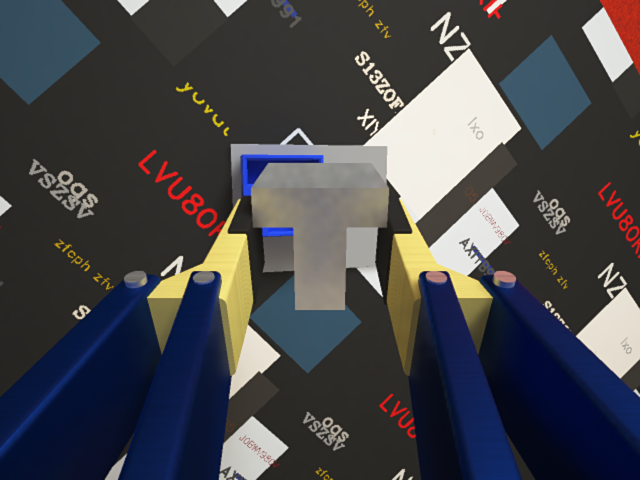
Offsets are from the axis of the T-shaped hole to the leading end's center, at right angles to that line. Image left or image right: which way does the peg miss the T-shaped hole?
Image right
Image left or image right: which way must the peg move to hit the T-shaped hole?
Image left
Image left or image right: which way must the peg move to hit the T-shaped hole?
Image left
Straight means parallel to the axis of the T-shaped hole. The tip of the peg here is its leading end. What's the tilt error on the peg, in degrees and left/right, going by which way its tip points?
12° right
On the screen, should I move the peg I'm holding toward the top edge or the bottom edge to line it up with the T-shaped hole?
top
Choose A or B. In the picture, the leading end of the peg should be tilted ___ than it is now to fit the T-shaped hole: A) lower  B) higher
A
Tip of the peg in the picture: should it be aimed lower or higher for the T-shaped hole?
lower
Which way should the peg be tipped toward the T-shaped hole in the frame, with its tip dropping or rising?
dropping
